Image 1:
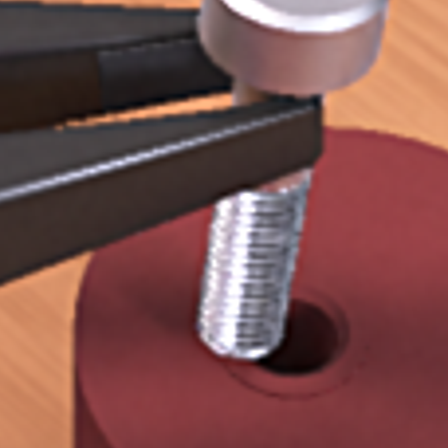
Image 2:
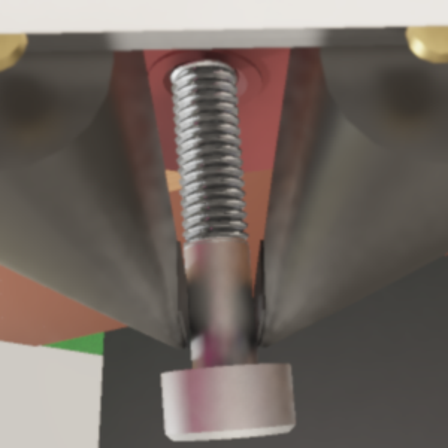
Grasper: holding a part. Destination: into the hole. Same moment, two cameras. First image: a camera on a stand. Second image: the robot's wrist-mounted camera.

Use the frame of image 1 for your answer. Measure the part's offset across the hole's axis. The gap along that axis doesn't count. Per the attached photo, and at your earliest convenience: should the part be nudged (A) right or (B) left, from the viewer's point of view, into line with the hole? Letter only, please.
A

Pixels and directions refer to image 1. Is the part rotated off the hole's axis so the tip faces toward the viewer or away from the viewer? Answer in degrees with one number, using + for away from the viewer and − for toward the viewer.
-7.0

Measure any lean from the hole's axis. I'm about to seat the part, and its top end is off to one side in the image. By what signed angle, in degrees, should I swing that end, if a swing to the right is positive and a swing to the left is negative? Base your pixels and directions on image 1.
-3.9°

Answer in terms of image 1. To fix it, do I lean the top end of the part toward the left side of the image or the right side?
Left side

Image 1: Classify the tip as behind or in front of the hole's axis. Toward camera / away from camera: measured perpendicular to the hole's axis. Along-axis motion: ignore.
In front

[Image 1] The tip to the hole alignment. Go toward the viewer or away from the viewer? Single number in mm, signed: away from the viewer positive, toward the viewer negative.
3
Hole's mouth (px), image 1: (291, 330)
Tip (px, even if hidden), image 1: (239, 328)
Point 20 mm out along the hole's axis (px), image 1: (297, 263)
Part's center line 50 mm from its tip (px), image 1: (273, 129)
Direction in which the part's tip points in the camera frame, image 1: [-0.11, 0.72, 0.69]
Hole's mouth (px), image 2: (205, 83)
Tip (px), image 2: (203, 73)
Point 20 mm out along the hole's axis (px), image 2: (202, 157)
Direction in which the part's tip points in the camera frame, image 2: [-0.08, -0.99, 0.07]
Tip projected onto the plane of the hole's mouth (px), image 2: (203, 61)
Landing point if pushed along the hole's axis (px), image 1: (238, 338)
